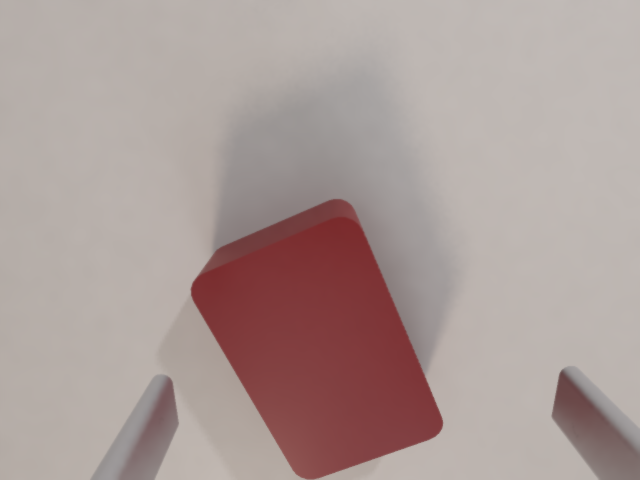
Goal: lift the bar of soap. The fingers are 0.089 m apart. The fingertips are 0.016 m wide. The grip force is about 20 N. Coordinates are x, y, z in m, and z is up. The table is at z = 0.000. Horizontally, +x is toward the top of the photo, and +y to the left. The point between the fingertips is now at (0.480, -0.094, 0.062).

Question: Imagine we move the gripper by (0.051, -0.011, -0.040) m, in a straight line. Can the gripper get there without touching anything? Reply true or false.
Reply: true

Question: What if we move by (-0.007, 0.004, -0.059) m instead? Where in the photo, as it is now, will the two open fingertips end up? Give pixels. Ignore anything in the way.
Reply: (218, 311) and (453, 306)

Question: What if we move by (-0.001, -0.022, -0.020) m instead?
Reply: (278, 356) and (592, 350)
